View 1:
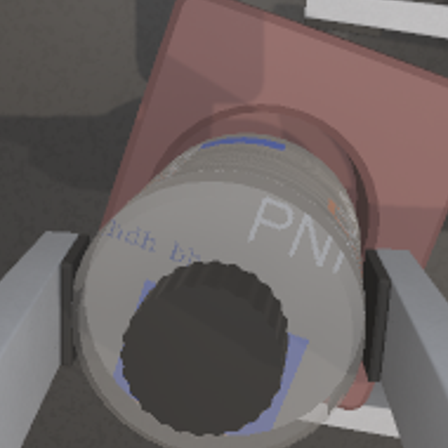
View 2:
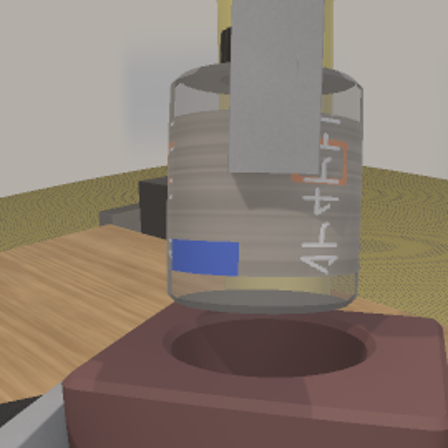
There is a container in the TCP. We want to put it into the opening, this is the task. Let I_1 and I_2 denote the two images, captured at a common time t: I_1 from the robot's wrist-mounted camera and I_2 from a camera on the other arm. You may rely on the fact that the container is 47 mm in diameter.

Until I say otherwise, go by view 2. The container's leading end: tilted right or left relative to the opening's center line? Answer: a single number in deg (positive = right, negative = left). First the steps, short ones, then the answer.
Leading end at (262, 300)
30 mm back along its center line: (264, 178)
If it were straight, that would be at (264, 178)
The difference has a component of 0.2 px right
At about 4.17 px/mm, that's 0.2 / 4.17 = 0.0 mm
Its back end leans asin(0.0 / 30) = 0° that way
So: 0

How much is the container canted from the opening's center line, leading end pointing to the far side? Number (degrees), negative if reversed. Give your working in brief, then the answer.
If it were straight, the container would be seen about 76° from end-on
It's seen about 82° from end-on
Its back end leans 82 - 76 = 6° to the far side, so its leading end points to the near side
So: -6

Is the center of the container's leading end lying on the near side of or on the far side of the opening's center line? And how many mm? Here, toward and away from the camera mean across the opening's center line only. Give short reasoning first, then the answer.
View 2: leading end at (262, 300), opening at (269, 338)
View 1: leading end at (248, 241), opening at (261, 222)
Let g be the gap along the axis, d the offset away from view 2's camera, and s the offset to the right in view 2
s ≈ -2.0 mm
In view 2 it looks 9.5 mm out along the axis: 0.95 g + 0.31 d = 9.5
In view 1 it looks -2.9 mm across the axis (right is positive): -0.98 d + 0.2 s = -2.9
Solving: g = 9.2 mm, d = 2.6 mm
So: Far side, 2.6 mm

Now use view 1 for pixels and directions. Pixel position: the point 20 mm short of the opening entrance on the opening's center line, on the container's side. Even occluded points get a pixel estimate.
(263, 248)

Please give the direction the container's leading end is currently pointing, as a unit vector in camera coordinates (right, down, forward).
[0.14, -0.18, 0.97]

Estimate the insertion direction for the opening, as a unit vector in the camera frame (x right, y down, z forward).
[0.03, -0.19, 0.98]

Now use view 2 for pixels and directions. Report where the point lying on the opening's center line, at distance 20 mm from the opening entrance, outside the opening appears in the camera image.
(271, 258)

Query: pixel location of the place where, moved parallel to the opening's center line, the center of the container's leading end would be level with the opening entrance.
(261, 335)

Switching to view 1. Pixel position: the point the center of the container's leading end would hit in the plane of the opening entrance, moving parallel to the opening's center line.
(248, 230)

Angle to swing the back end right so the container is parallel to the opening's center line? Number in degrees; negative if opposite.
6

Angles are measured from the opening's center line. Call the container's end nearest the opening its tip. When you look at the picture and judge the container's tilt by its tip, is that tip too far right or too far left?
The tip is too far right.
